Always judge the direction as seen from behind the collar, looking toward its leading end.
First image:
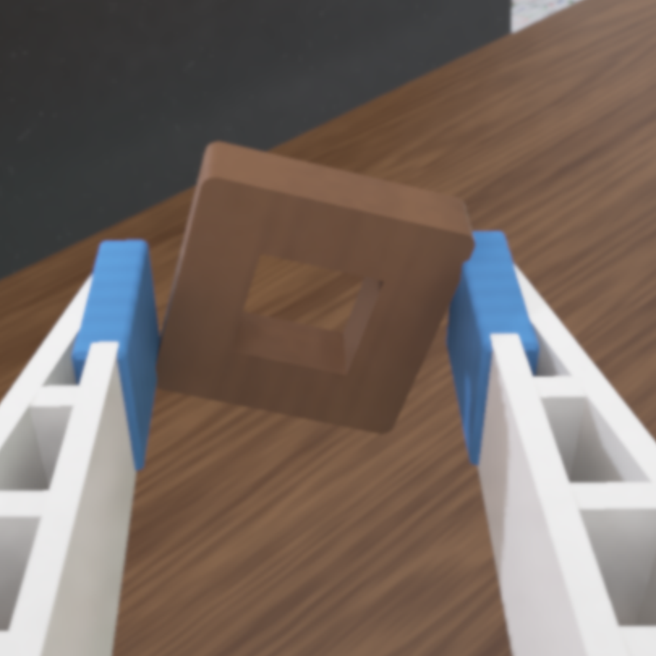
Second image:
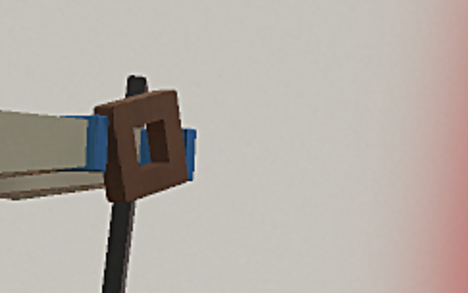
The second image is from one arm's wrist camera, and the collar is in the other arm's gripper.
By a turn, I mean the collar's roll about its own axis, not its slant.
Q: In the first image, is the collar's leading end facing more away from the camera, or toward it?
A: Away

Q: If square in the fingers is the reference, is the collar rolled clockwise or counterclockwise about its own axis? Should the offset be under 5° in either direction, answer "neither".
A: Clockwise
